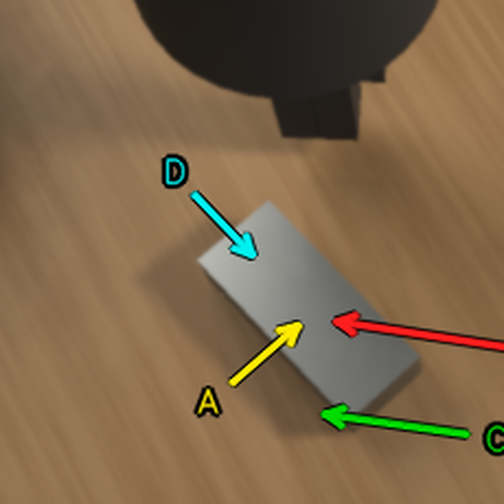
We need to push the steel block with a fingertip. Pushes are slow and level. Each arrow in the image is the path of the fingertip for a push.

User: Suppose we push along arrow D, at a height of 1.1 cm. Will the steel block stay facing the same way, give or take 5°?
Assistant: Yes.
